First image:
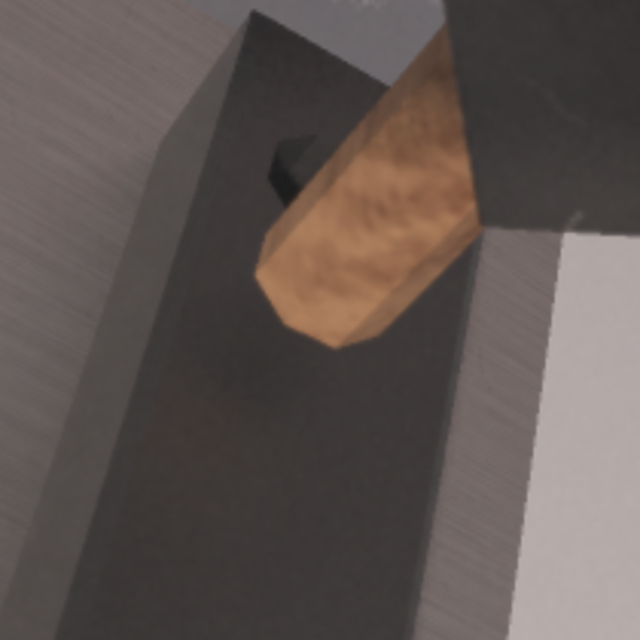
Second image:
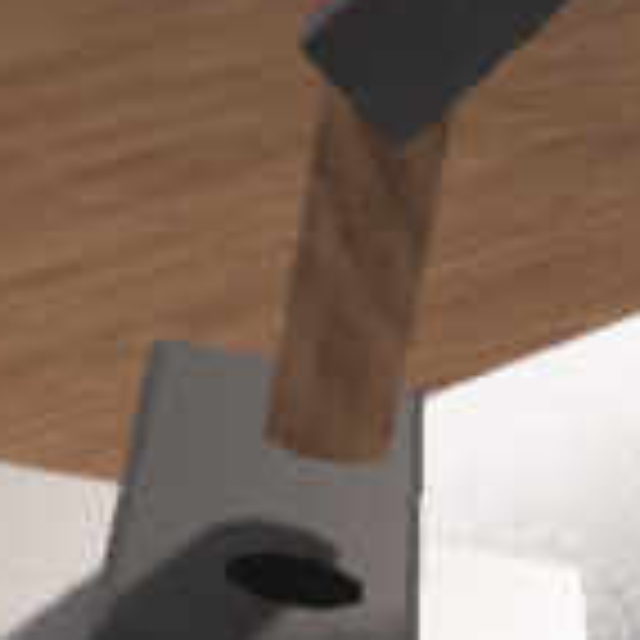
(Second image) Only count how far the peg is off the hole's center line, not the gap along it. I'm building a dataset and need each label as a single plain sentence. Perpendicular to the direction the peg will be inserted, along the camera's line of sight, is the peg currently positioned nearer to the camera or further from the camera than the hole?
It is positioned further from the camera.
